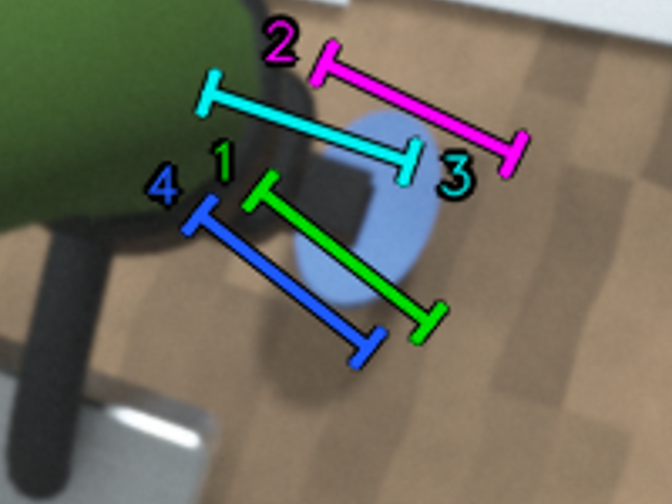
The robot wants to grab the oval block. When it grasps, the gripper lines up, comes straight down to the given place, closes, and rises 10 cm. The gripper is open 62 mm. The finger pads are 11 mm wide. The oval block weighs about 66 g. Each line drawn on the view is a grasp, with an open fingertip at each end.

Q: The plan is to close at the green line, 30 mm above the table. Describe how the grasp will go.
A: It's held firmly, and lifts cleanly.
